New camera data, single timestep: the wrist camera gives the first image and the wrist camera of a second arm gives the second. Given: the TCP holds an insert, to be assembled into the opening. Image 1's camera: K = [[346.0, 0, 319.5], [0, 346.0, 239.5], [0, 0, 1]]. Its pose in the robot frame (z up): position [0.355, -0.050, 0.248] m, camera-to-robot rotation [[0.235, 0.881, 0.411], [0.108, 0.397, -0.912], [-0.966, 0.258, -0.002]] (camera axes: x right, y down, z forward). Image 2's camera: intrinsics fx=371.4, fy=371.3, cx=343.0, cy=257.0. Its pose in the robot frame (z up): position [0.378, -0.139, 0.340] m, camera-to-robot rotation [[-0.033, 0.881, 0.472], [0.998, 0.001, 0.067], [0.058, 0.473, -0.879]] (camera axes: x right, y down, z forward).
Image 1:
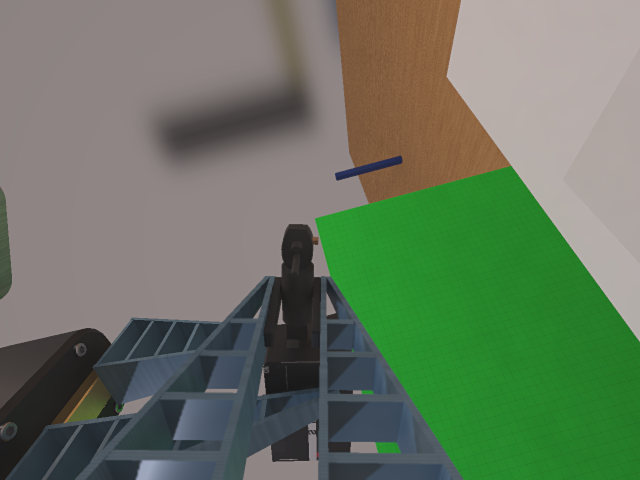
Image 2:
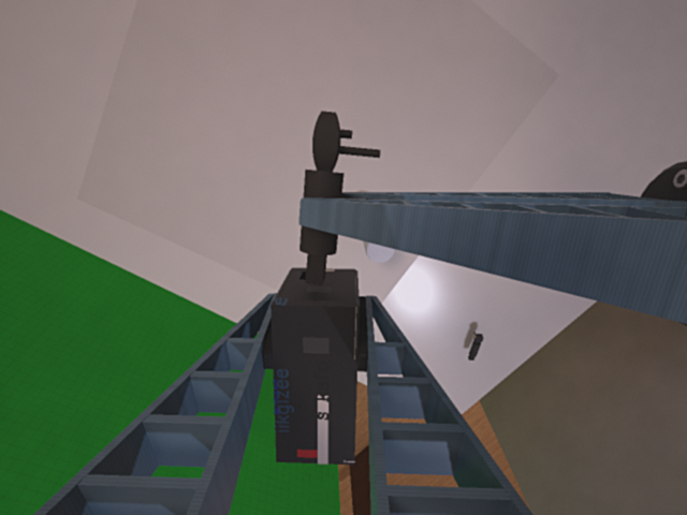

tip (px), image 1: (297, 335)
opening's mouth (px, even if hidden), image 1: (325, 334)
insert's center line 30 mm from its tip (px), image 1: (297, 254)
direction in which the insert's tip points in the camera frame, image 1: [-0.03, 0.88, 0.47]
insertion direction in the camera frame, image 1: [0.01, 0.92, 0.40]
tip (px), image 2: (315, 280)
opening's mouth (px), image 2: (310, 275)
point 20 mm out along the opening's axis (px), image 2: (309, 200)
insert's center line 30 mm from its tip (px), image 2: (326, 153)
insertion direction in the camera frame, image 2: [-0.02, 0.97, 0.26]
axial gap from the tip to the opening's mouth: 1.7 mm
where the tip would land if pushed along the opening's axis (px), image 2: (315, 287)
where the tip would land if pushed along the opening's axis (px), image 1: (297, 339)

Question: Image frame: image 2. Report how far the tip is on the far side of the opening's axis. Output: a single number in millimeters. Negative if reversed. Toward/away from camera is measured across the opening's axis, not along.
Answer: -9.3

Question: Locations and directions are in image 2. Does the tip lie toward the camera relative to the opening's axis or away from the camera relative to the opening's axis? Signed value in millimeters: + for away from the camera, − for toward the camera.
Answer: -9.3

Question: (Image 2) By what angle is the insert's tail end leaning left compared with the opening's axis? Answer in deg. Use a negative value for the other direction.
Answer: -5

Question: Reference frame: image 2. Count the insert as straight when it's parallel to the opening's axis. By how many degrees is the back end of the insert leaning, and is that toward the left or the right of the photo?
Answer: 5°, toward the right.

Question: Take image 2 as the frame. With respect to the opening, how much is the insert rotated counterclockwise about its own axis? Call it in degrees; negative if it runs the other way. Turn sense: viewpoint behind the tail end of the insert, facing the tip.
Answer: -2

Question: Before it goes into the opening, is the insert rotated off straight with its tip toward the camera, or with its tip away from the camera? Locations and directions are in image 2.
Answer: It's rotated with its tip toward the camera.

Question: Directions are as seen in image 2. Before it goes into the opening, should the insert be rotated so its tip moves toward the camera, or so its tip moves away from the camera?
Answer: It should be rotated so its tip moves away from the camera.
